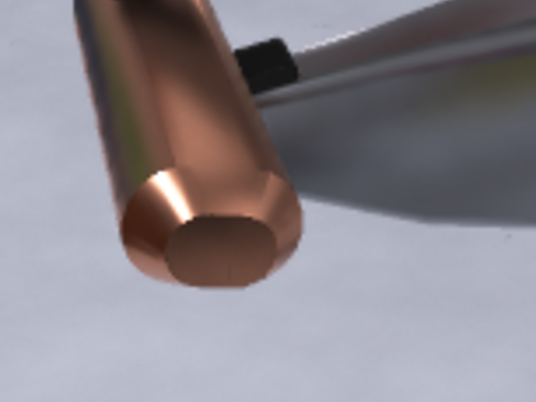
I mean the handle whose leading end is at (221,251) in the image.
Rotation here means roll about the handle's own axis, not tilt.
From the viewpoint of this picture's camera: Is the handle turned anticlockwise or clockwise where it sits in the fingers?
Clockwise
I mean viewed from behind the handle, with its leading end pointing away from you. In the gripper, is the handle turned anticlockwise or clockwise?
Anticlockwise
